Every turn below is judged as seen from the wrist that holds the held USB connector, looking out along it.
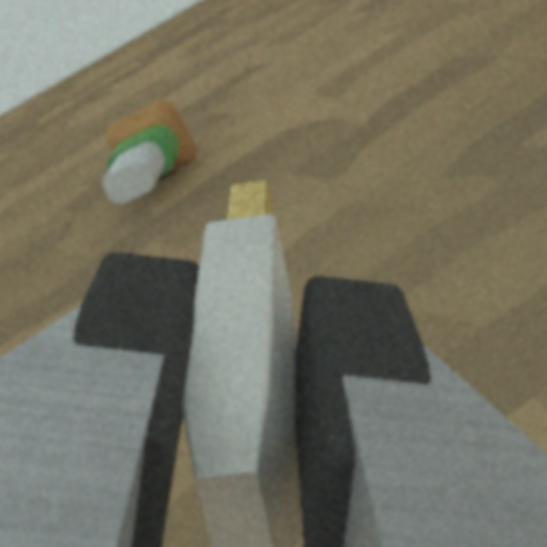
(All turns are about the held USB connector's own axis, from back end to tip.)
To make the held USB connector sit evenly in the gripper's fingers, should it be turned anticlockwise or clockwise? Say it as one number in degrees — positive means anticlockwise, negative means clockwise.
-17
